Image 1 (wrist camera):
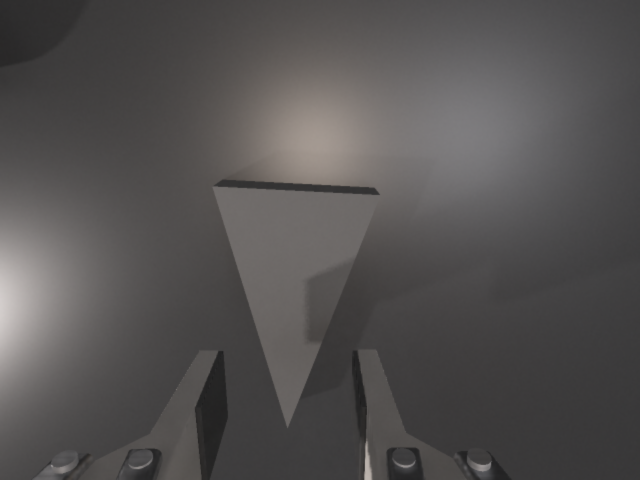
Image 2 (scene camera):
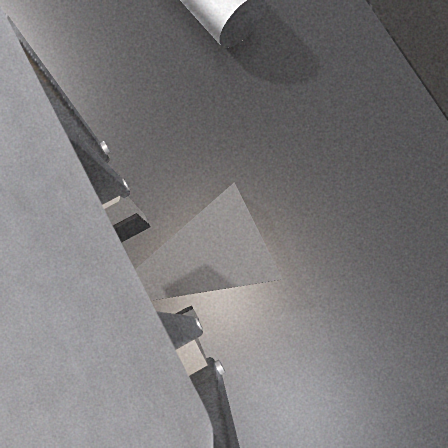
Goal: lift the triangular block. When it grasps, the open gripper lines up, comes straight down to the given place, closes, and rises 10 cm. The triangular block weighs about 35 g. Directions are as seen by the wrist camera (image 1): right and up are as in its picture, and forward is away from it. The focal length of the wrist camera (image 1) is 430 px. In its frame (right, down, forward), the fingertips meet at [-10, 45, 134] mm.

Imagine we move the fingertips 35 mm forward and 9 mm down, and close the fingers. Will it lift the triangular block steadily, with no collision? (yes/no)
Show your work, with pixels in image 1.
Open fingertips: [246, 376] and [345, 376]
Their height above the table: 7 mm
Way in: clear.
The fingers overlap it by 9 mm from their tips.
Width at the pads: 16 mm
Once gripped, the pads press on it about 15° from head-on.
Weight: about 35 g
Center of mass: [294, 271], 43 mm horizontally from the middle of where it's gripped
The pads can hold that.
Answer: yes
